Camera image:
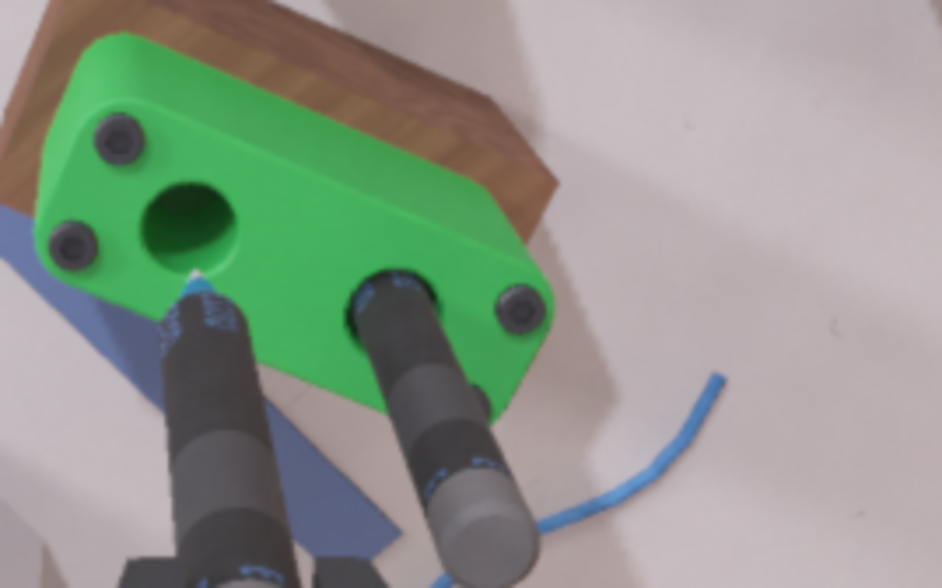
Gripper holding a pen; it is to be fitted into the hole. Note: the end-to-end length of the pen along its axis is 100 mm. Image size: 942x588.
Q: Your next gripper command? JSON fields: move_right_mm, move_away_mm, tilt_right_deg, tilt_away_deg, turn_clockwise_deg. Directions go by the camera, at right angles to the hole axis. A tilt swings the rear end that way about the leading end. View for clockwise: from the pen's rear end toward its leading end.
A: {"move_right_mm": 0.0, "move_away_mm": -0.4, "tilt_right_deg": 0, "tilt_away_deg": 0, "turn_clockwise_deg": 0}
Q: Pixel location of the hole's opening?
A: [190, 230]
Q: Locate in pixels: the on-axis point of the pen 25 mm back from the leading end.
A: [205, 345]
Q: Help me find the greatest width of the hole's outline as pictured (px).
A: 96
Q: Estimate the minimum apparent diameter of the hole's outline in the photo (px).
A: 92
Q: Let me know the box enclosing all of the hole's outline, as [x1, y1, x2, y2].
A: [142, 183, 238, 276]
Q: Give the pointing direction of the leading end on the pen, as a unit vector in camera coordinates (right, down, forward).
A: [0.00, -0.43, 0.90]
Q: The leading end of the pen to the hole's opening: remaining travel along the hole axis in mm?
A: 17.0 mm
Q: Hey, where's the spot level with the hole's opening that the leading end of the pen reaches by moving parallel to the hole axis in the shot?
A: [190, 234]
